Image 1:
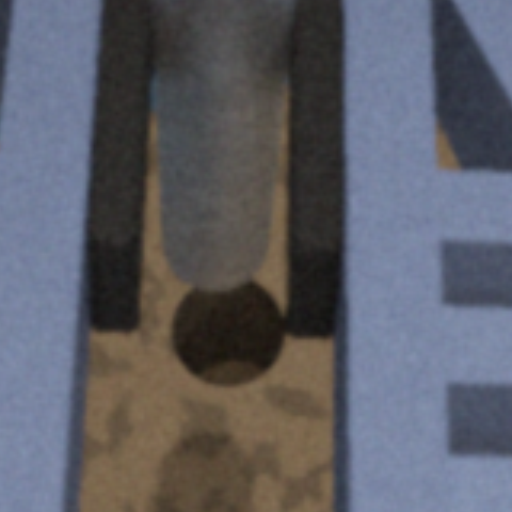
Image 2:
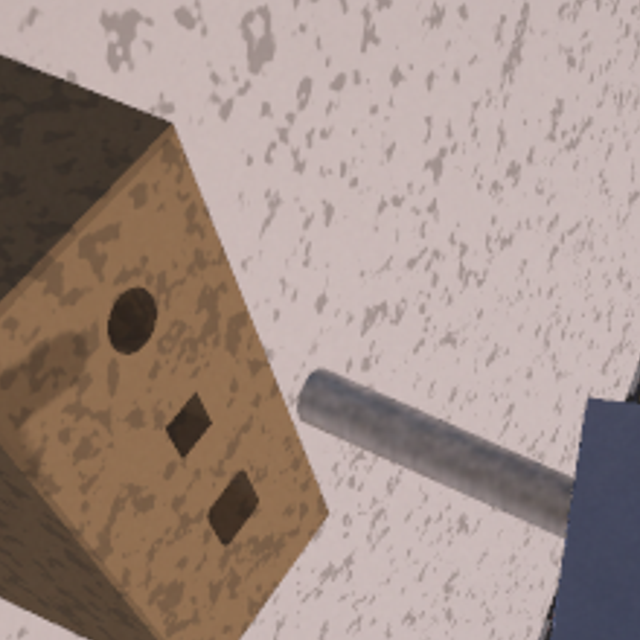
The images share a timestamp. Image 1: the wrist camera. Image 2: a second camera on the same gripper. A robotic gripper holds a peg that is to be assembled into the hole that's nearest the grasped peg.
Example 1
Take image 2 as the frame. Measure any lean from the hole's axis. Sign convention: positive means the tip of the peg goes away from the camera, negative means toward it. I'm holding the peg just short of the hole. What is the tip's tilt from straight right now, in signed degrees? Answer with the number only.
-1.7
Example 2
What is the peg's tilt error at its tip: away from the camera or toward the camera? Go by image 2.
The tip is off by 1.7° toward the camera.
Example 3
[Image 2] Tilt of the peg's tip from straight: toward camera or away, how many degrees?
Toward, 1.7°
